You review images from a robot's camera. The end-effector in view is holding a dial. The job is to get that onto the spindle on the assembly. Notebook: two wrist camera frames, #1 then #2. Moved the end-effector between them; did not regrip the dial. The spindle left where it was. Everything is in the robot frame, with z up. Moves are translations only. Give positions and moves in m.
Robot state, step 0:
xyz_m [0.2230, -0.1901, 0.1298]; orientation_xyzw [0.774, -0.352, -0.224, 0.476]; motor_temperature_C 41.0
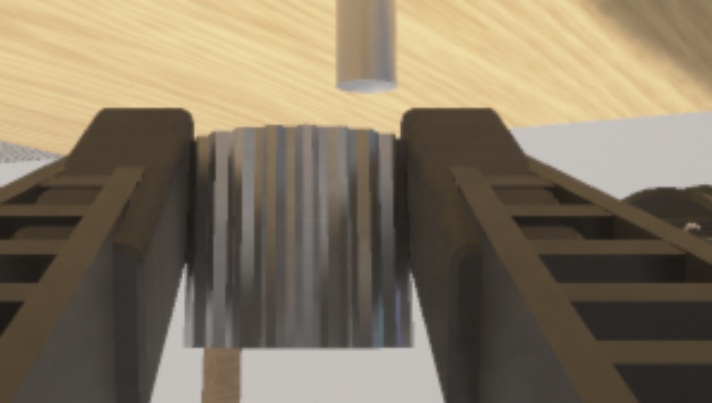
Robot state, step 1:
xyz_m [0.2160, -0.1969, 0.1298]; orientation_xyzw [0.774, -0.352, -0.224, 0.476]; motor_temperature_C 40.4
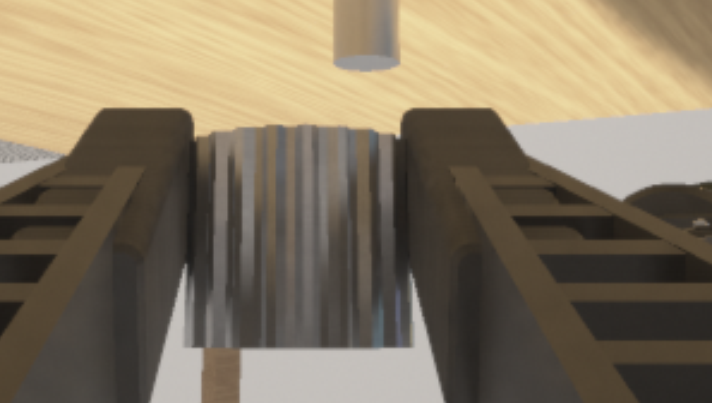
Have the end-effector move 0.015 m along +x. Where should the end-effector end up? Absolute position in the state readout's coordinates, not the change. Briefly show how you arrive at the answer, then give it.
Now at [0.2160, -0.1969, 0.1298]
Move by [0.0150, 0.0000, 0.0000]
x: 0.2160 + 0.0150 = 0.2310
y: -0.1969 + 0.0000 = -0.1969
z: 0.1298 + 0.0000 = 0.1298
Answer: [0.2310, -0.1969, 0.1298]

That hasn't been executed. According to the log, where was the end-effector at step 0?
[0.2230, -0.1901, 0.1298]
